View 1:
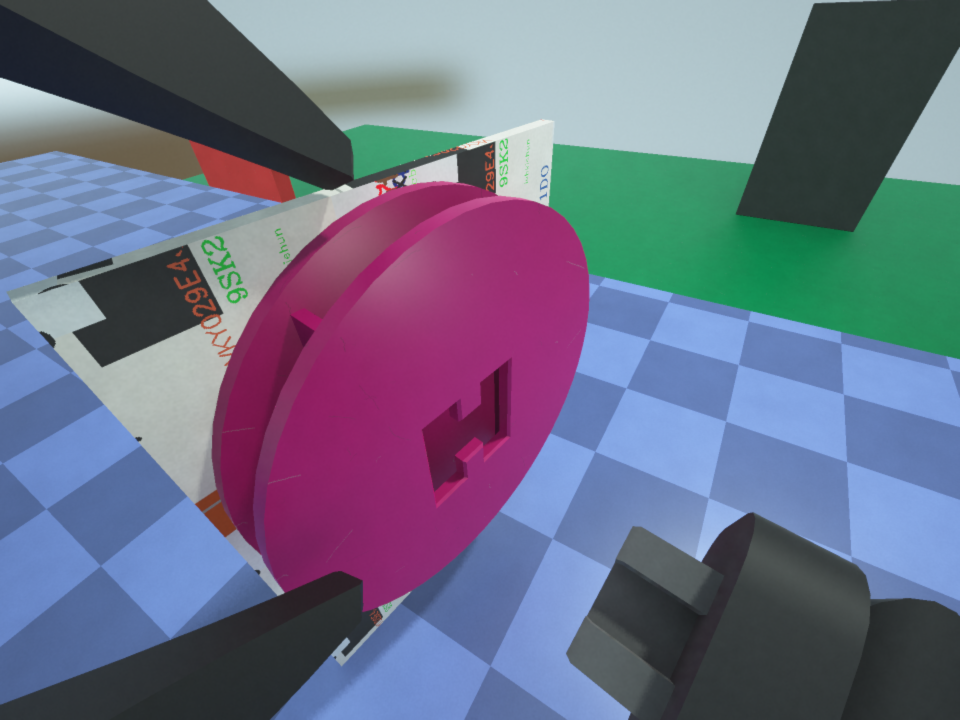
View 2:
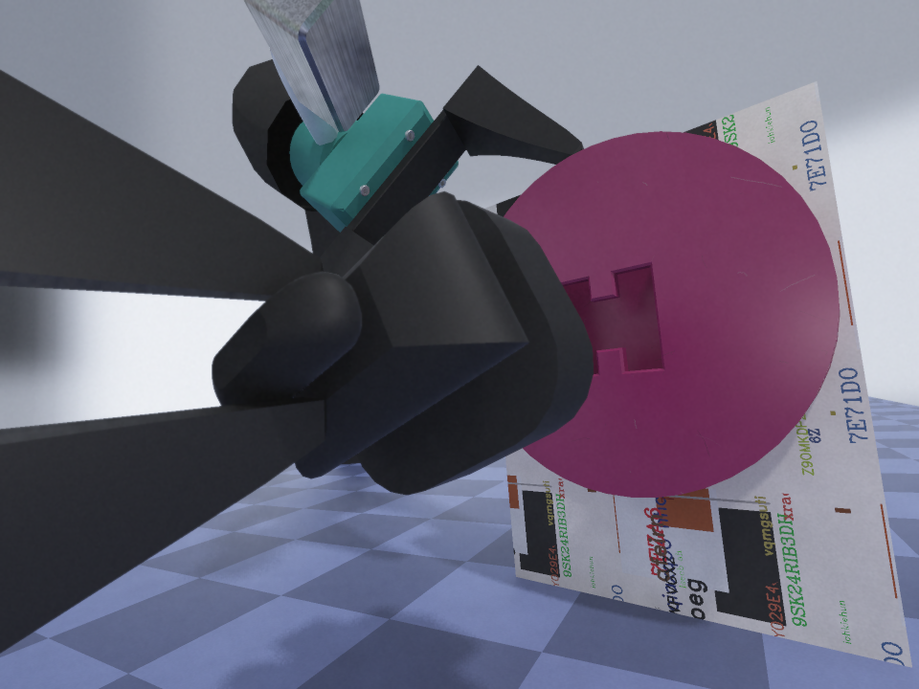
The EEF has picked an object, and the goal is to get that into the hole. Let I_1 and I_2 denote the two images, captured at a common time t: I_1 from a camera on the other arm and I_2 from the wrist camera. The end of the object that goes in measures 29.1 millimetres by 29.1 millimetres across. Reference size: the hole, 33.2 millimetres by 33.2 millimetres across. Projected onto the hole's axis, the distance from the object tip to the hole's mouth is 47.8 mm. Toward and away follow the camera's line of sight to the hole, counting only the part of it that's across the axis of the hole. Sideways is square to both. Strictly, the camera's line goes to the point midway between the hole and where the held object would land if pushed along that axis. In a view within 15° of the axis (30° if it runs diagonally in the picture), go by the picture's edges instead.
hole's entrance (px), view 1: [473, 434]
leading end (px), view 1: [601, 589]
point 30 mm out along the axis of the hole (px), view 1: [563, 493]
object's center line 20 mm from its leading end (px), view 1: [691, 652]
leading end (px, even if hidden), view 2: [501, 351]
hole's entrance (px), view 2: [605, 323]
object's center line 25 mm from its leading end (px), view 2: [444, 351]
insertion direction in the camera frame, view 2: [0.64, 0.02, 0.77]
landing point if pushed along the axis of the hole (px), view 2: [579, 353]
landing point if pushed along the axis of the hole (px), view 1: [450, 475]
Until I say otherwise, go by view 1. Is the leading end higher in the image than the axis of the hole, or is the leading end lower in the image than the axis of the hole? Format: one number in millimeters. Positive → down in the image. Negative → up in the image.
13
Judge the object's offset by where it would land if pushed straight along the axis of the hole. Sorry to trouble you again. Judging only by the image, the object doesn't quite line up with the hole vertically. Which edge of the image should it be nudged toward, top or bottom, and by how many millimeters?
Top, 13 mm
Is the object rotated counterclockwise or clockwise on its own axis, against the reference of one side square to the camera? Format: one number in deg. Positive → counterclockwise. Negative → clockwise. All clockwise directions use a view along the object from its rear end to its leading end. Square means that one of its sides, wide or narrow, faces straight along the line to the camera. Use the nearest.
-1
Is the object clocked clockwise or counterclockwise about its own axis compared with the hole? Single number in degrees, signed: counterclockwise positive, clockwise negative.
23
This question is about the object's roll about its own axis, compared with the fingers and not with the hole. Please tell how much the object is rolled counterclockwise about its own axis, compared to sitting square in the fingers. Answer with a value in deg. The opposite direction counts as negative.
29
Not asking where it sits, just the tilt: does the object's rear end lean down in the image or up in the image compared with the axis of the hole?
up
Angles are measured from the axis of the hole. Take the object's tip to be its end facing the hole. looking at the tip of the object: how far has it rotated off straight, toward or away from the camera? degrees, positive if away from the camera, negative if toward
-2°
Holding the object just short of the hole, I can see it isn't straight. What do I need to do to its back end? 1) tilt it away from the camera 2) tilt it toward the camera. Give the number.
2
